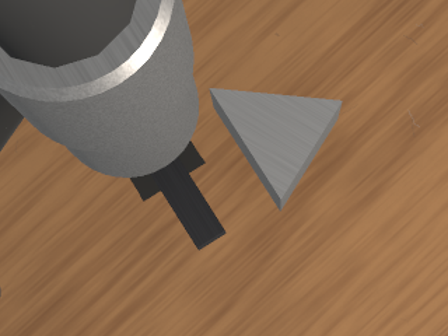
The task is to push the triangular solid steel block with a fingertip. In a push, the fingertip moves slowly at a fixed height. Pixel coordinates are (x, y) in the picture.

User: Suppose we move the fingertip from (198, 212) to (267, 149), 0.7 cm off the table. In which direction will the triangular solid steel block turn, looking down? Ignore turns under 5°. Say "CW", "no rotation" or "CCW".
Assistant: no rotation
